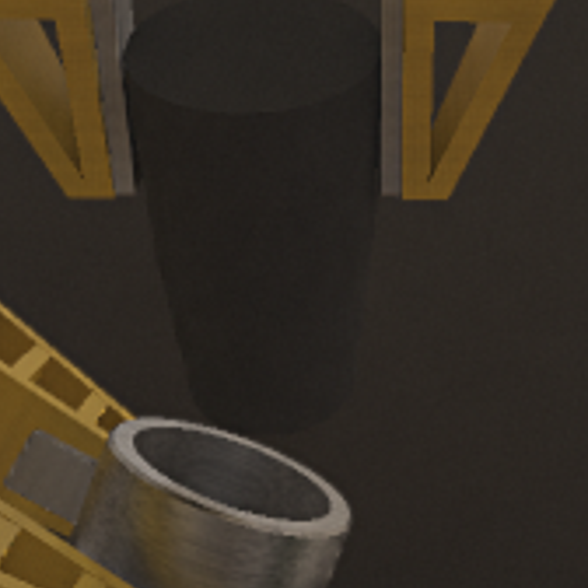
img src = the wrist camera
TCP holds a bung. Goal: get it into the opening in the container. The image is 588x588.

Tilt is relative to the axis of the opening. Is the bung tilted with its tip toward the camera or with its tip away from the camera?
It's tilted 33° with its tip away from the camera.
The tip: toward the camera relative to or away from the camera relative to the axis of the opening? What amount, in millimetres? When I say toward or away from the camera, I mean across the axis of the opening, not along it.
toward, 1.8 mm
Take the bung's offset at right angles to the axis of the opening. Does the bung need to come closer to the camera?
No.
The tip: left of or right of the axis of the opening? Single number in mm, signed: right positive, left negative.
0.3
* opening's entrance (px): (233, 471)
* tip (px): (272, 376)
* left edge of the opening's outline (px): (134, 434)
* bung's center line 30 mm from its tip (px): (256, 103)
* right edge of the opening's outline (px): (331, 508)
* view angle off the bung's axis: 47 degrees
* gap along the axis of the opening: 10.3 mm
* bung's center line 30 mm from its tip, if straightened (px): (387, 77)
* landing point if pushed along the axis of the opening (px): (233, 477)
